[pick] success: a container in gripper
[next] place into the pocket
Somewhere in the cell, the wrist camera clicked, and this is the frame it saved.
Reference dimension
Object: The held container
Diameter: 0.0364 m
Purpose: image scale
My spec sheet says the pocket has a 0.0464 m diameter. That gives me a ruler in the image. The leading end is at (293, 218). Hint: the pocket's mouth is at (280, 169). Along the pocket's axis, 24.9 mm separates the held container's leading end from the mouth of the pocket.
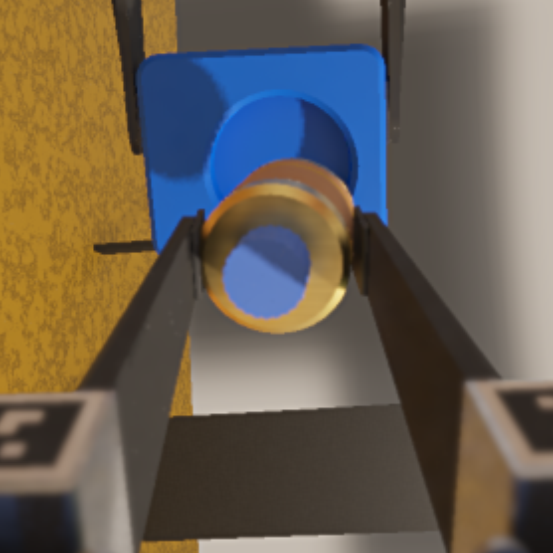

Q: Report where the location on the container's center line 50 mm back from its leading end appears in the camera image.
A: (269, 269)
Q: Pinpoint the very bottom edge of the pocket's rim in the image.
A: (280, 239)
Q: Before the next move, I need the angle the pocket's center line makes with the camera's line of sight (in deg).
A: 8°
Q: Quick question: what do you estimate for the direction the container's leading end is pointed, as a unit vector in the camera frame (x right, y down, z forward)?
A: [0.12, -0.28, 0.95]
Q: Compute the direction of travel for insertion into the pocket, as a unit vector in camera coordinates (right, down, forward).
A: [0.02, -0.26, 0.97]
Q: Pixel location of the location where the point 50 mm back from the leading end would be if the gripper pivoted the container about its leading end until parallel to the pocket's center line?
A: (291, 263)
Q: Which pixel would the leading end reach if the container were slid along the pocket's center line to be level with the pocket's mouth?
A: (294, 203)
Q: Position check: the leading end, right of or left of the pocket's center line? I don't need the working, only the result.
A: Right
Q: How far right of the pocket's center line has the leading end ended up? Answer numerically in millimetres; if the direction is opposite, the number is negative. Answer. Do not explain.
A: 5
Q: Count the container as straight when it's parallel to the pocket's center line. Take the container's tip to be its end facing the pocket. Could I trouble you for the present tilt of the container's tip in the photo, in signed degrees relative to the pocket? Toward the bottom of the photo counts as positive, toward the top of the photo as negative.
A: -2°
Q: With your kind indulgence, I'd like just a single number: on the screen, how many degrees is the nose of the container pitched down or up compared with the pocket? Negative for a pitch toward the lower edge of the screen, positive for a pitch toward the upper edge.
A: +2°
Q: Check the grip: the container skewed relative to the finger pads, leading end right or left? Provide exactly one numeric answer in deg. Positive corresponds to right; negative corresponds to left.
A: 8
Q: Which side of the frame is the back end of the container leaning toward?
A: Left
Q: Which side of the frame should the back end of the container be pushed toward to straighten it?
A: Right
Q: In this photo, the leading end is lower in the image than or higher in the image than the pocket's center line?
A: Lower
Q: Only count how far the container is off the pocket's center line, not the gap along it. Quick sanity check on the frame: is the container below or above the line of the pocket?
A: Below
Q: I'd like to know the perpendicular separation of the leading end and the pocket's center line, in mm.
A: 12 mm
